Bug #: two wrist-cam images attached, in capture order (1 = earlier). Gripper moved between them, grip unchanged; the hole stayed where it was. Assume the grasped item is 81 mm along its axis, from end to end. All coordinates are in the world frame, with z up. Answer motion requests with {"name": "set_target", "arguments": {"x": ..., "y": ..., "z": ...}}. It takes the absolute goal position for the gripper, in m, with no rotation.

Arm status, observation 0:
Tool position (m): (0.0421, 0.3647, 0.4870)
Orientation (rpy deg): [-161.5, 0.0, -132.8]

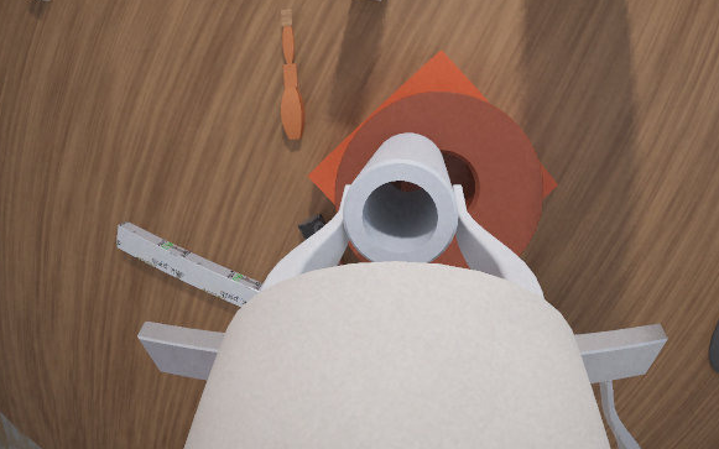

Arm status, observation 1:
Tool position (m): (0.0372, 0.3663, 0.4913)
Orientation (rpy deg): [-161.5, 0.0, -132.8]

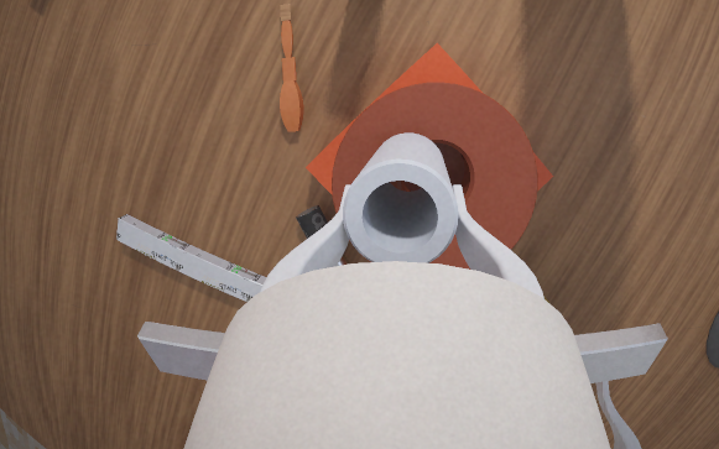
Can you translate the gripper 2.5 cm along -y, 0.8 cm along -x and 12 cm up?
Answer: {"name": "set_target", "arguments": {"x": 0.0292, "y": 0.3413, "z": 0.6113}}
